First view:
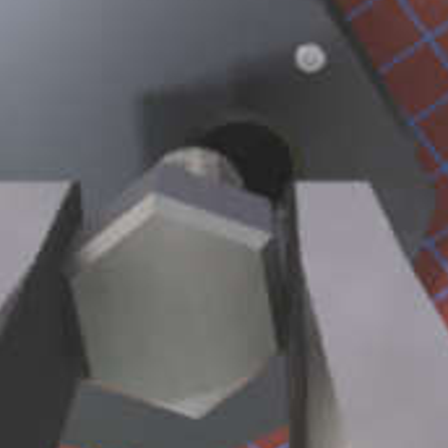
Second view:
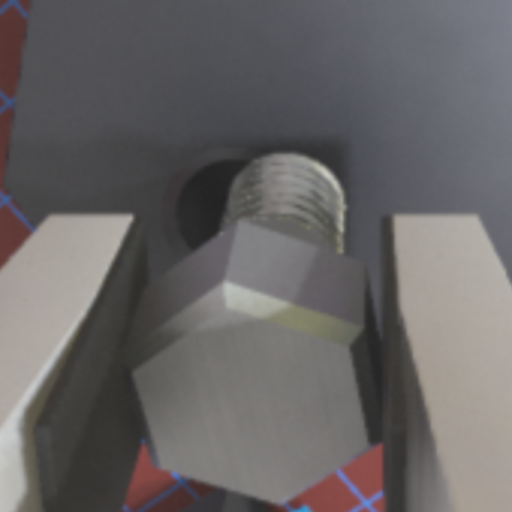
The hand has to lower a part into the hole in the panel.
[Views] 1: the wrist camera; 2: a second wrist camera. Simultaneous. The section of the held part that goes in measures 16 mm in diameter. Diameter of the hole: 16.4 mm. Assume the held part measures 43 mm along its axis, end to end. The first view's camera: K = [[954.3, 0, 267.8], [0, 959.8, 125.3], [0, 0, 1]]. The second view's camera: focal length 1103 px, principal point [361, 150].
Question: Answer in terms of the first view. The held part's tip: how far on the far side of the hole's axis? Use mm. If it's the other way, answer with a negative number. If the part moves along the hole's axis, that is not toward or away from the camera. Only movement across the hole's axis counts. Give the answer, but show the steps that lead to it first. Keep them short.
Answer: The first view: tip at [194, 193], hole at [241, 171]
The second view: tip at [286, 202], hole at [234, 217]
Let g be the gap along the axis, d the offset away from the first view's camera, and s the offset to the right in the first view
s ≈ -7.0 mm
In the first view it looks 3.9 mm out along the axis: 0.44 g + 0.9 d + 0.05 s = 3.9
In the second view it looks -3.9 mm out along the axis: 0.38 g - 0.91 d + 0.18 s = -3.9
Solving: g = 2.0 mm, d = 3.7 mm
Final answer: 3.7

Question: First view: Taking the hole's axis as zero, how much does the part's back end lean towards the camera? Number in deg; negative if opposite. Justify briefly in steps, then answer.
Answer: If it were straight, the part would be seen about 28° from end-on
It's seen about 19° from end-on
Its back end leans 28 - 19 = 9° closer to the camera, so its tip points farther from the camera
Final answer: 9

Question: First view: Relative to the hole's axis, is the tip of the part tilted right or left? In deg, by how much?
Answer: 0°

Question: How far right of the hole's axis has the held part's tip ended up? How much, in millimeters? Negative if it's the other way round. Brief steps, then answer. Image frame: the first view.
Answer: Tip at [194, 193], hole at [241, 171]
Gap along the axis ≈ 2.0 mm
Pushed straight in, it lands at [195, 187]
Its miss has a component of 44.1 px left
Scale that way ≈ 6.29 px/mm
Offset = 44.1 / 6.29 = 7.0 mm
Final answer: -7.0
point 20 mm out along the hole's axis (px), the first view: [238, 234]
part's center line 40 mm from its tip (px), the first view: [176, 304]
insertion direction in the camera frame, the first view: [0.00, -0.40, 0.92]
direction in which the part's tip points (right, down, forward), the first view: [-0.02, -0.25, 0.97]
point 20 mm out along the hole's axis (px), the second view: [216, 277]
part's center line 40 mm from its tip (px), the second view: [255, 391]
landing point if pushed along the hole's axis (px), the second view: [287, 197]

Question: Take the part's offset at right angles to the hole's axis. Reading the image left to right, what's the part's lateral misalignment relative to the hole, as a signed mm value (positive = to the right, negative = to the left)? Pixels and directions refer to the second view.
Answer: +6.4 mm

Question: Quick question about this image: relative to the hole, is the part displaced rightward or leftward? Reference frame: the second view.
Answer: It's displaced rightward.
